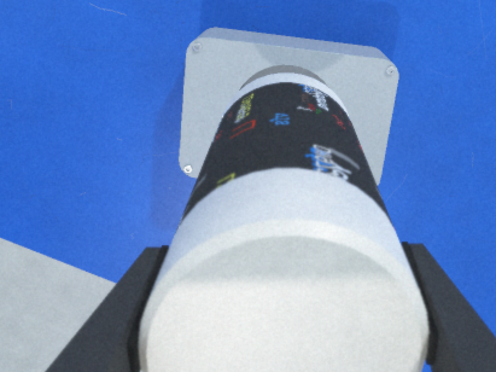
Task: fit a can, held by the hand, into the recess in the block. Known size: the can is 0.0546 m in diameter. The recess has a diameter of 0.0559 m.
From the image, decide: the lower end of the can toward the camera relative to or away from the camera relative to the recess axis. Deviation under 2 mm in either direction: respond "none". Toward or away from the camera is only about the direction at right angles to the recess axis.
toward
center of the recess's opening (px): (285, 116)
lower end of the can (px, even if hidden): (286, 135)
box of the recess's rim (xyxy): [232, 64, 337, 164]
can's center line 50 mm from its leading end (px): (286, 190)
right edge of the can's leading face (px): (346, 135)
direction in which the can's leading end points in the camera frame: [-0.08, -0.26, 0.96]
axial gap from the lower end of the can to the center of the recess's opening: 57 mm
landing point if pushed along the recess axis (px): (286, 98)
